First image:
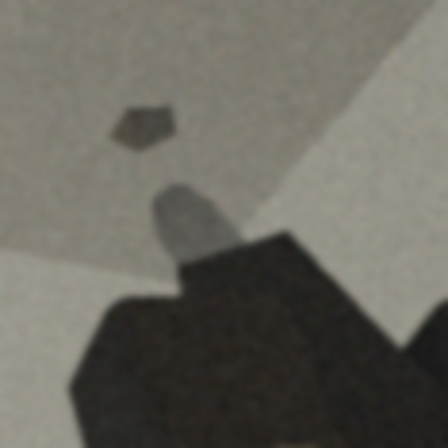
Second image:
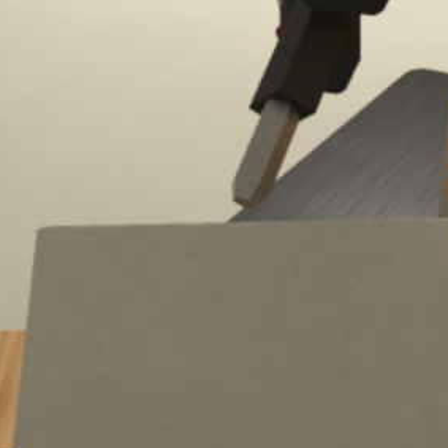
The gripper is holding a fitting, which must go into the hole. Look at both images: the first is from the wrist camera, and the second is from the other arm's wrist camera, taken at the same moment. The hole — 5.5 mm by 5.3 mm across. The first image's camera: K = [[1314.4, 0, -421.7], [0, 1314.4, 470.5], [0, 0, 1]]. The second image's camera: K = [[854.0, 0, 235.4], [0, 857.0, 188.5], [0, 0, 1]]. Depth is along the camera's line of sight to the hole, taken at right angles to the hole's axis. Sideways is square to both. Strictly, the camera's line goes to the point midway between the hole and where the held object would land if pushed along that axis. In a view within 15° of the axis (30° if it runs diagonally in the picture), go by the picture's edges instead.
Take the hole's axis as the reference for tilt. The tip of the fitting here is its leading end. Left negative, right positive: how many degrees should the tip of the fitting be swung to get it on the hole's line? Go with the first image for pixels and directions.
16°

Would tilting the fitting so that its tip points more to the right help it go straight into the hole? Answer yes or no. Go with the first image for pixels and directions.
yes

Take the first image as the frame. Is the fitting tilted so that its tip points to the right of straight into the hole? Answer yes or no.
no

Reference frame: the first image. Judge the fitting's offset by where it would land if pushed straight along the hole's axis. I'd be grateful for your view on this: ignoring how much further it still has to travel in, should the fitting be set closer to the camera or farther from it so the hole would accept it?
farther

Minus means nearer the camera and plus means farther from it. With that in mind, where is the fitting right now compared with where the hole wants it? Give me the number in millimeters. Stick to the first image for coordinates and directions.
-1 mm

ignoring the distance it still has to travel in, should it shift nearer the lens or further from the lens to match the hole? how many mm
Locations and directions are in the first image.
further from the lens, 1 mm

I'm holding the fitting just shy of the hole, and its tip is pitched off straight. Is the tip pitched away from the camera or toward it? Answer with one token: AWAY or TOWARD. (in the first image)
AWAY

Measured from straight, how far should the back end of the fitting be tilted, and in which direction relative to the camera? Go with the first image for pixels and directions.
16°, away from the camera

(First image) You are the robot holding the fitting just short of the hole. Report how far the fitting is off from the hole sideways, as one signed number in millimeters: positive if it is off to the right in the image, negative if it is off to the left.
+1 mm

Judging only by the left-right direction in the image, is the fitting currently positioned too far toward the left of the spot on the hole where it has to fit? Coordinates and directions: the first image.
No
